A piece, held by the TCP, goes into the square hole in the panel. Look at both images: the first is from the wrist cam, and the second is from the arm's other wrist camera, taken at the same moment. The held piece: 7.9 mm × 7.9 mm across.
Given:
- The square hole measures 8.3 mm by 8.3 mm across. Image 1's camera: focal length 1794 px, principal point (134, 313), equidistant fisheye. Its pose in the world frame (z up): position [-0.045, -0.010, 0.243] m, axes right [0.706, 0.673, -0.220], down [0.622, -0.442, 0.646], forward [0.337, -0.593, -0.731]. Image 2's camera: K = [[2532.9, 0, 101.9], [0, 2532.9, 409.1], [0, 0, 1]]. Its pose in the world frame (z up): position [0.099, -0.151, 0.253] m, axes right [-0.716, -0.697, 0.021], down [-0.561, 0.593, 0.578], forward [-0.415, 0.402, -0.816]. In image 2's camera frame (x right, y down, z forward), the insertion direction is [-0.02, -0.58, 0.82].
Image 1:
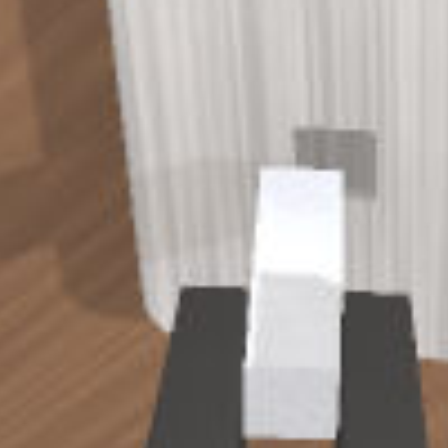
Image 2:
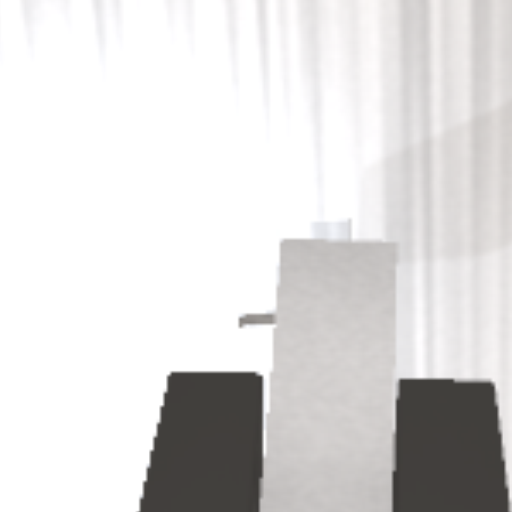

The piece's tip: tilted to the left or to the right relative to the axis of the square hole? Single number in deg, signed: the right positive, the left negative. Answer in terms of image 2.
7
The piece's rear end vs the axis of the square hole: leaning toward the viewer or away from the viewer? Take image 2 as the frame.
Away
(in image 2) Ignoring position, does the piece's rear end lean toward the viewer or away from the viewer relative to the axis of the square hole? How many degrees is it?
Away, 2°
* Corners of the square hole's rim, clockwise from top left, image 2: (231, 229), (349, 219), (353, 317), (238, 327)
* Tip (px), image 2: (337, 287)
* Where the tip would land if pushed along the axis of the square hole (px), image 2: (331, 252)
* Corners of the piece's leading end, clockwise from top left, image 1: (260, 167), (342, 170), (340, 237), (260, 234)
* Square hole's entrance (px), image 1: (335, 163)
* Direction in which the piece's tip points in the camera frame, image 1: [0.10, -0.62, 0.78]
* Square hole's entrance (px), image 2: (293, 273)
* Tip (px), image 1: (301, 202)
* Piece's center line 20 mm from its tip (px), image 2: (328, 470)
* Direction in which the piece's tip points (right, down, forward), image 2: [0.10, -0.62, 0.78]
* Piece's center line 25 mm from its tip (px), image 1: (293, 367)
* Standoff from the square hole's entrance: 4.6 mm
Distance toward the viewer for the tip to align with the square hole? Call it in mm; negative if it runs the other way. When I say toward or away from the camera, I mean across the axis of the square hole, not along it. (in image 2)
-1.3
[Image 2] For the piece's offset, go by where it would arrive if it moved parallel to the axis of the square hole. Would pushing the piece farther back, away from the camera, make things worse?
No
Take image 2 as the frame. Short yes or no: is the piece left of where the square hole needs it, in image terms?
No
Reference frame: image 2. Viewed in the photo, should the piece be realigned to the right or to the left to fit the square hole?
Left
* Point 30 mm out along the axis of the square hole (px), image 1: (287, 366)
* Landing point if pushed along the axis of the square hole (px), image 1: (307, 174)
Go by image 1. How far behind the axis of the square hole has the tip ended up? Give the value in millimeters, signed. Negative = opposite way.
2.1
